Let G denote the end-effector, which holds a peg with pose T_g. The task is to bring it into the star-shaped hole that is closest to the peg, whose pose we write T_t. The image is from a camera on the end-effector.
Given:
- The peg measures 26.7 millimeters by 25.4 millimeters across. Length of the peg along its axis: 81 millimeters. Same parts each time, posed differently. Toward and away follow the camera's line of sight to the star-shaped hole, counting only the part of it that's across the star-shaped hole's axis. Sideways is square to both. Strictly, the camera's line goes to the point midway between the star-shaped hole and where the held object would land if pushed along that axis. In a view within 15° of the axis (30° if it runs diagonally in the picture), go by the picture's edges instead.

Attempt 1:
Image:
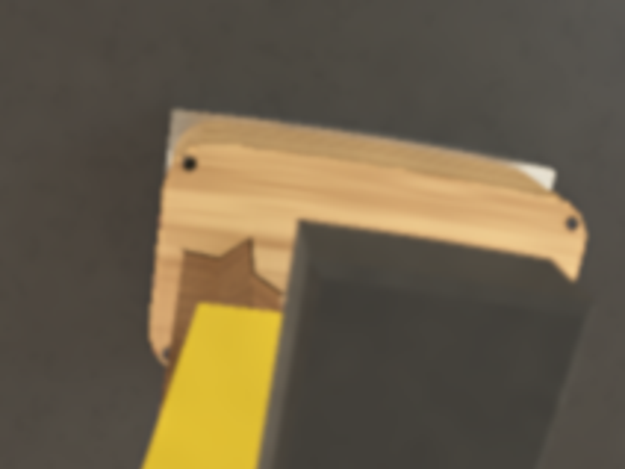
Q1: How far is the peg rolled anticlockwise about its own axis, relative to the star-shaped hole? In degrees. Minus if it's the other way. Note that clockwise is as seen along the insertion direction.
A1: 0

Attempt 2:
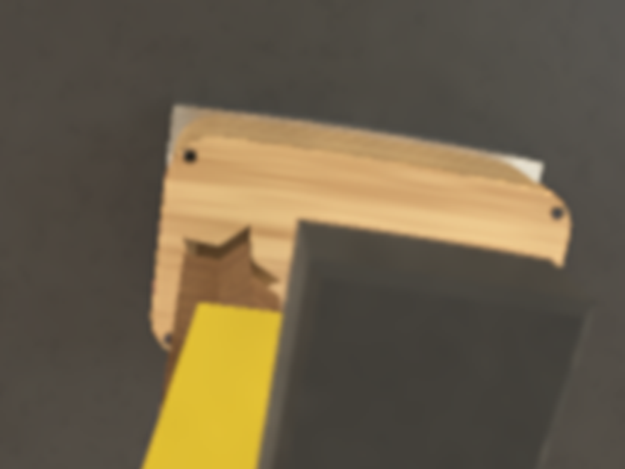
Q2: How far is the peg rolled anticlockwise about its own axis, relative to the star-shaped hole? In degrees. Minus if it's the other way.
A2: 0

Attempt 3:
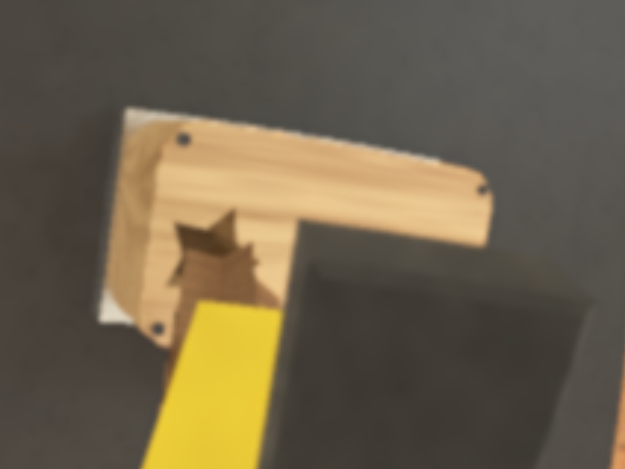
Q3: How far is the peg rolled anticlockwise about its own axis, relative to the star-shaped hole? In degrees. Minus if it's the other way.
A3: 0

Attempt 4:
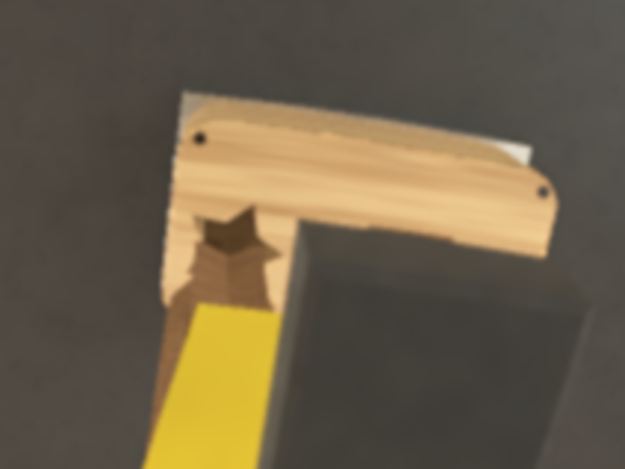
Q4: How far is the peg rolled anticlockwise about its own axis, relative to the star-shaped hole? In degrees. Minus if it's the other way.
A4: -17

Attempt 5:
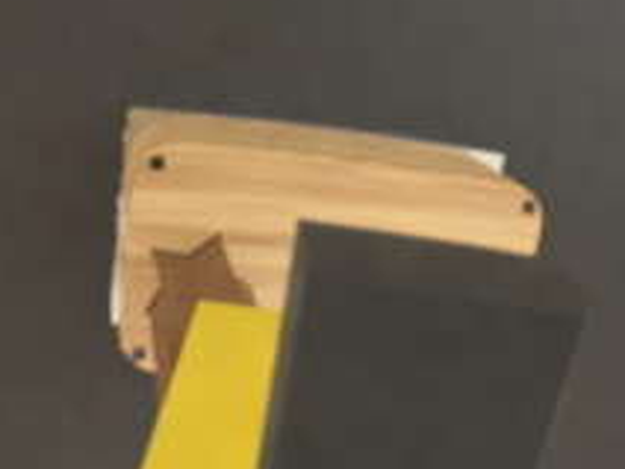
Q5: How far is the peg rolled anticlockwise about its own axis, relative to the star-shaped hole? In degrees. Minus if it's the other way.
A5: 0

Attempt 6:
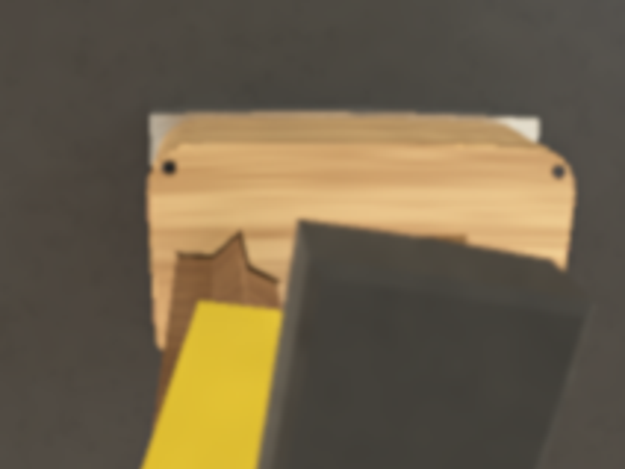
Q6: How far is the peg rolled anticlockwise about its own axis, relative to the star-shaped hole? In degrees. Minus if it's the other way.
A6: 0

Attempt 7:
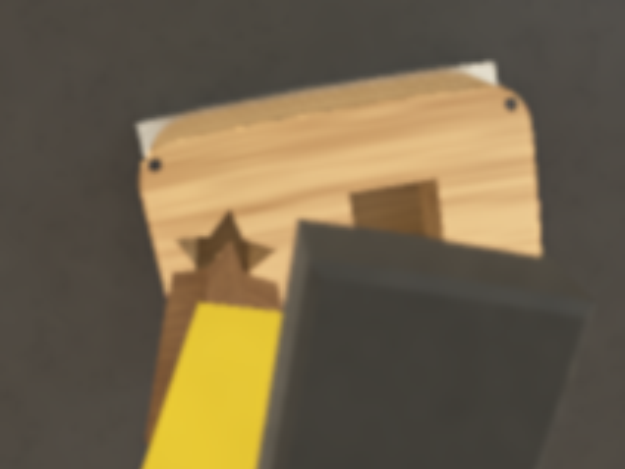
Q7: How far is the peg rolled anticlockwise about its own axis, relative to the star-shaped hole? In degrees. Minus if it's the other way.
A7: 0

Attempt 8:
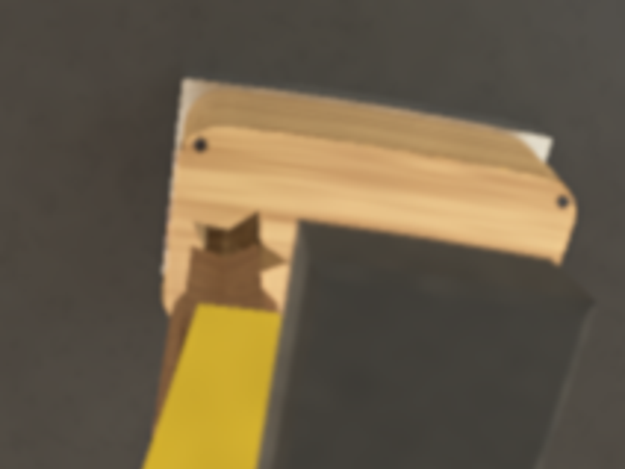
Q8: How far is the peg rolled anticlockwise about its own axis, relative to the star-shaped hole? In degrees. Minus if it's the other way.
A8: -10
